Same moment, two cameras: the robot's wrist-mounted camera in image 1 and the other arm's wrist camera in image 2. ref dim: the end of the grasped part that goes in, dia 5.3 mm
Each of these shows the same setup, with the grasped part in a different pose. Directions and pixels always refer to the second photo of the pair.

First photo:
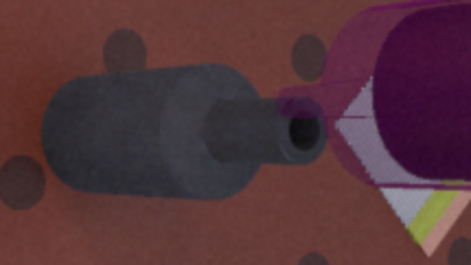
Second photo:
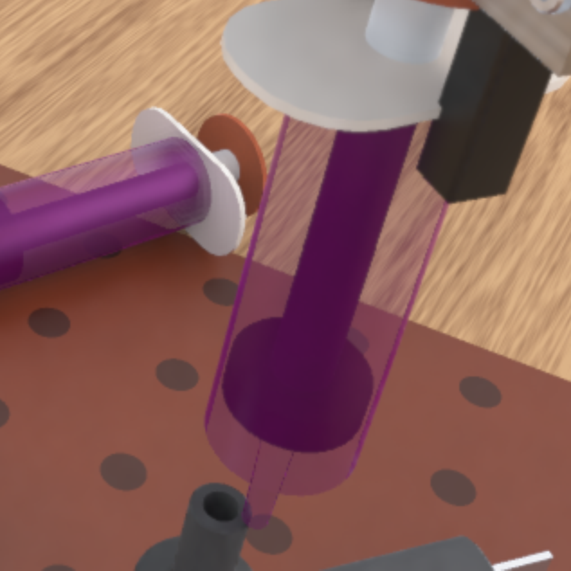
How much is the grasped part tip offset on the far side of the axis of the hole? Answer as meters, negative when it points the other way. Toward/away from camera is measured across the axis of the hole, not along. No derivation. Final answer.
-0.0007
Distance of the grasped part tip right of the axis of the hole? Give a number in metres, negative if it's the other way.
0.0056
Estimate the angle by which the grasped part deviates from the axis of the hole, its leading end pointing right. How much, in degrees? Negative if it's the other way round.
0
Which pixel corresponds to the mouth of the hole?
(221, 506)

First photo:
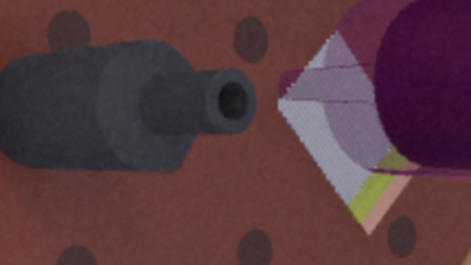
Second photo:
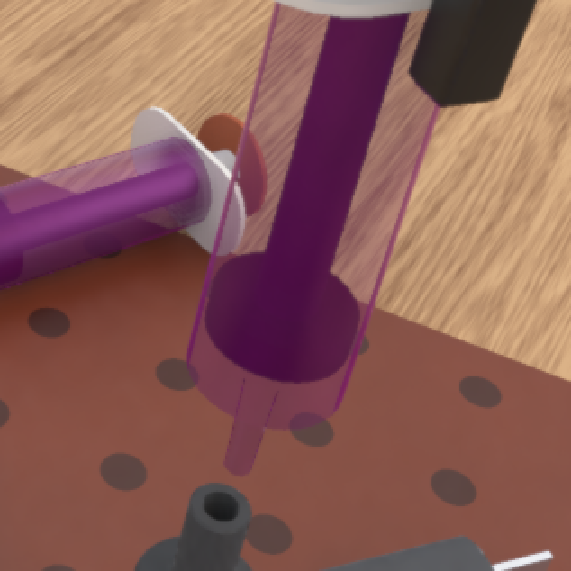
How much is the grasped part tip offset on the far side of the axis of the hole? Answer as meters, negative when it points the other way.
-0.0018
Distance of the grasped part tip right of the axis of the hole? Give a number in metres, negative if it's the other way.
0.0008
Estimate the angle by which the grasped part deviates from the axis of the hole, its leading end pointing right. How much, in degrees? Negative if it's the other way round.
0
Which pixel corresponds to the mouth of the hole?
(221, 506)
